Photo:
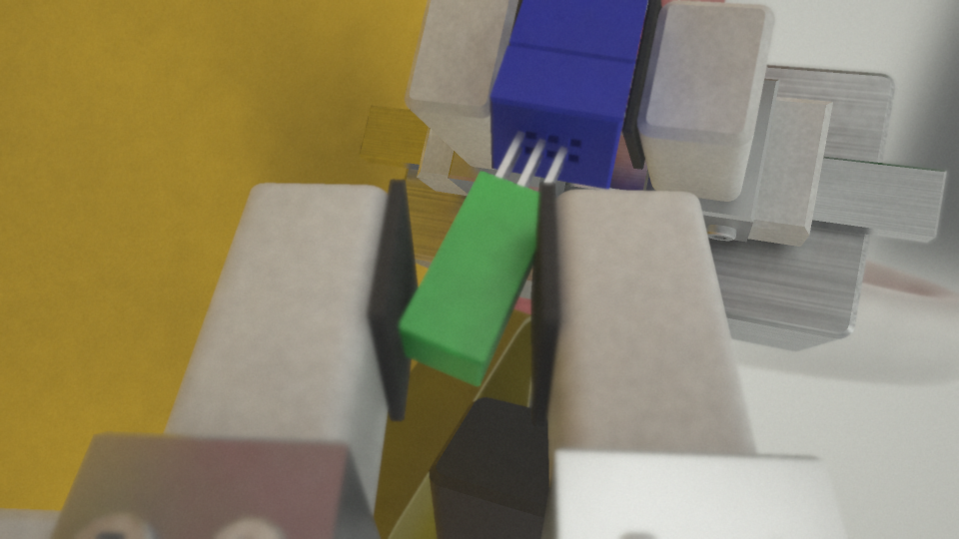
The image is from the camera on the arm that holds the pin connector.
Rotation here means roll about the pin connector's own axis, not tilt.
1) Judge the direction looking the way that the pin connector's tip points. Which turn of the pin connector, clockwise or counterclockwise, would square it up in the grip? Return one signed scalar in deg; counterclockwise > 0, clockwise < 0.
5
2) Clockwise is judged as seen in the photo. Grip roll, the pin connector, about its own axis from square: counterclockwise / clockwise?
Clockwise
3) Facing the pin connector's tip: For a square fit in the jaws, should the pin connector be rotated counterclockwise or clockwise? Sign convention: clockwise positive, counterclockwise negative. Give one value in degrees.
5
